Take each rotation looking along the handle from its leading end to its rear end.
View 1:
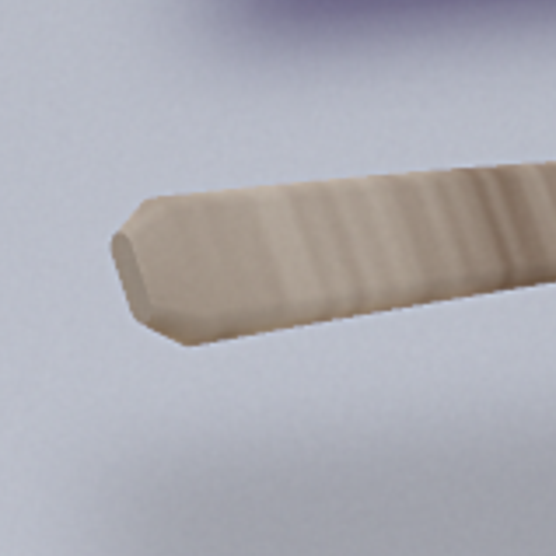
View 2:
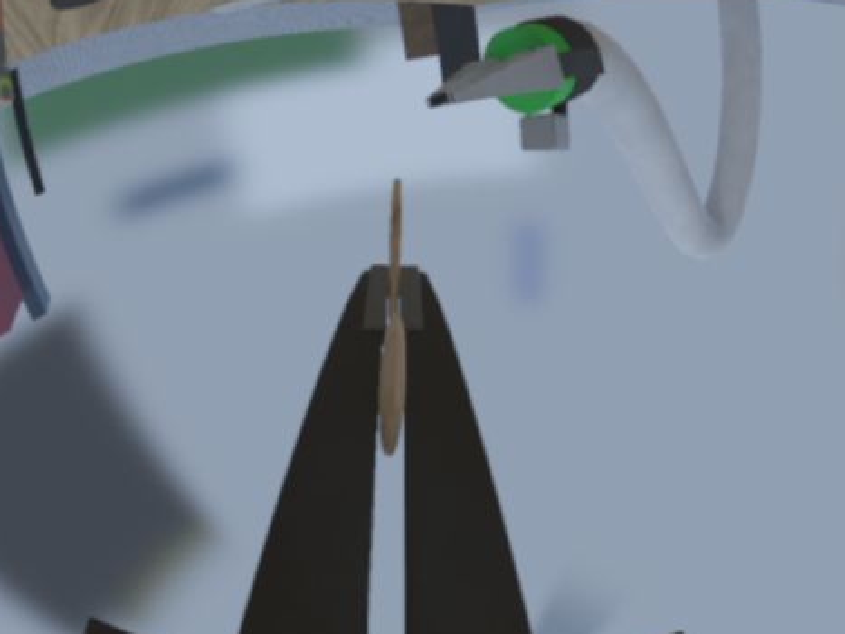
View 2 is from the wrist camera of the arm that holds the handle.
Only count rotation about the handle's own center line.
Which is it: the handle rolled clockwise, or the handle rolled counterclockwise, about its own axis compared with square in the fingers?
counterclockwise

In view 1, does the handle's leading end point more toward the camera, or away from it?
toward
